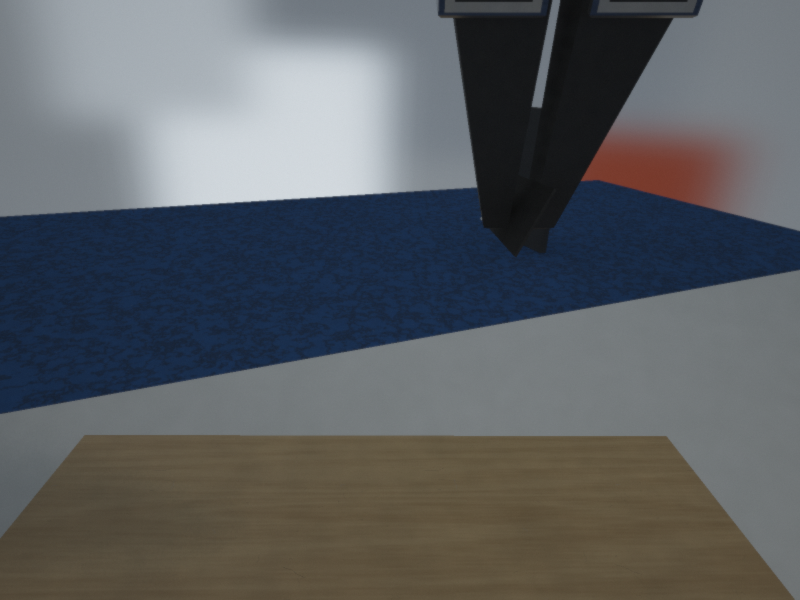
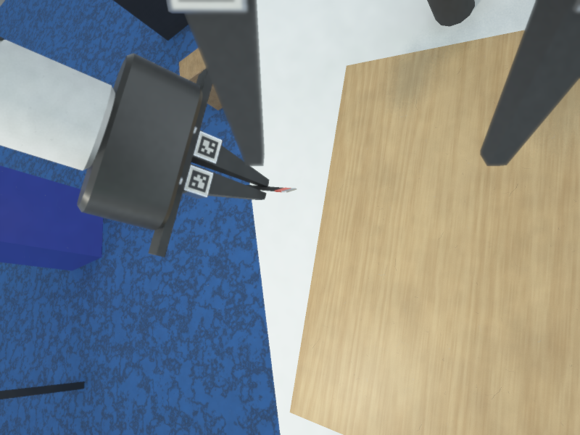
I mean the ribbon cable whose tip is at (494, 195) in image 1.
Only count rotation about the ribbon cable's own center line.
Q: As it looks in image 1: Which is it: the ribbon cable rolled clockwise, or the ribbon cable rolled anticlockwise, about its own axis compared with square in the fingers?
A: clockwise
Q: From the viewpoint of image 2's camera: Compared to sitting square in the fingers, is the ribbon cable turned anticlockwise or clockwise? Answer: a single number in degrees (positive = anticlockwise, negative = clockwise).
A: +27
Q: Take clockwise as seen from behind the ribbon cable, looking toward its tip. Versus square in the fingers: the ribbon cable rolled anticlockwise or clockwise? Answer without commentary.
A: clockwise
